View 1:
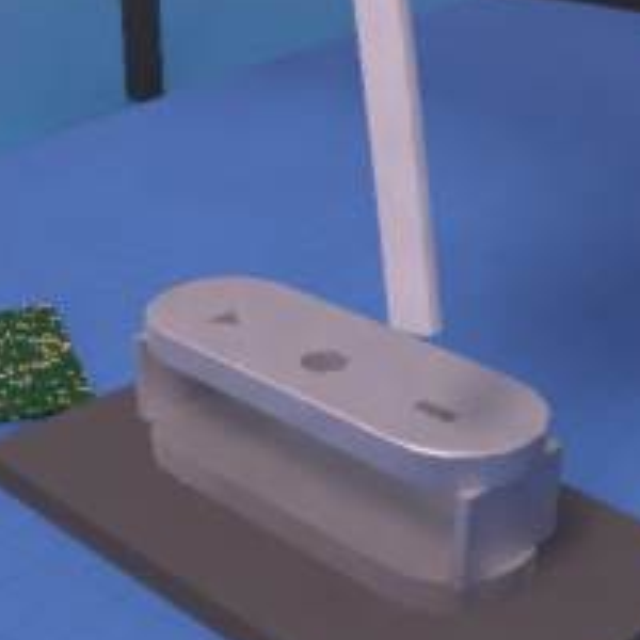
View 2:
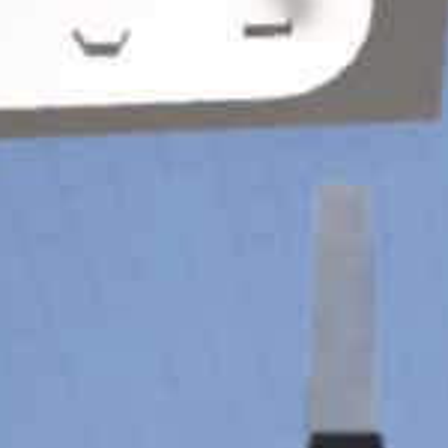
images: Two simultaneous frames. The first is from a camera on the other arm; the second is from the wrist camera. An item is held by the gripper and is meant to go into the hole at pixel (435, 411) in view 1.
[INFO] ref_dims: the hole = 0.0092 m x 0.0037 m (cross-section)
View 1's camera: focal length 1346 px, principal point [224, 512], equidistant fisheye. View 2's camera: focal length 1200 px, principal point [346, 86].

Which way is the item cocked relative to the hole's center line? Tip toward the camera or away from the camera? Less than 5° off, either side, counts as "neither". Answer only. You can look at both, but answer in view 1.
toward
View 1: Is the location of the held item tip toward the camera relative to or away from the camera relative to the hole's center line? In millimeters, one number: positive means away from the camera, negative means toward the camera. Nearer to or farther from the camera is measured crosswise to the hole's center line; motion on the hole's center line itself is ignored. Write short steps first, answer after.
View 1: tip at [416, 332], hole at [435, 411]
View 2: tip at [342, 187], hole at [267, 28]
Let g be the gap along the axis, d the offset away from view 1's camera, and s the offset to the right in view 1
s ≈ -4.1 mm
In view 1 it looks 12.7 mm out along the axis: 0.88 g + 0.47 d = 12.7
In view 2 it looks 29.1 mm out along the axis: 0.4 g - 0.84 d - 0.37 s = 29.1
Solving: g = 25.5 mm, d = -20.7 mm
Answer: -20.7
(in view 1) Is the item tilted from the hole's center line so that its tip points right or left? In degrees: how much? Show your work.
Tip at [416, 332]
50 mm back along its center line: [384, 28]
If it were straight, that would be at [424, 32]
The difference has a component of 41.1 px left
At about 6.59 px/mm, that's 41.1 / 6.59 = 6.2 mm
Its back end leans asin(6.2 / 50) = 7° that way, so its tip points right
Answer: right, 7°
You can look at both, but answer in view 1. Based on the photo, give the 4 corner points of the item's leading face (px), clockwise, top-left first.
[393, 331], [402, 327], [438, 334], [430, 338]
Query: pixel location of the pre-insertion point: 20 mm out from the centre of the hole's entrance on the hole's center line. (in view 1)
[440, 313]
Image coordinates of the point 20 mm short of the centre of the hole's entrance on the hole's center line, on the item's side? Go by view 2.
[281, 75]
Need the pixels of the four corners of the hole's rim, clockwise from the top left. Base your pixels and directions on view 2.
[241, 20], [293, 18], [292, 37], [241, 39]
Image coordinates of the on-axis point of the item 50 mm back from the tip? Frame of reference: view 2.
[341, 375]
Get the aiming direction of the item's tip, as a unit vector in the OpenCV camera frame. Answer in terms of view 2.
[0.00, -0.42, 0.91]
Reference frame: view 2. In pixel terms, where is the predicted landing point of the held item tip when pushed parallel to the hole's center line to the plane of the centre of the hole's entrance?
[319, 119]
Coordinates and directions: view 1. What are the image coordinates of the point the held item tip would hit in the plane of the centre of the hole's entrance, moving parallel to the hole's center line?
[410, 466]
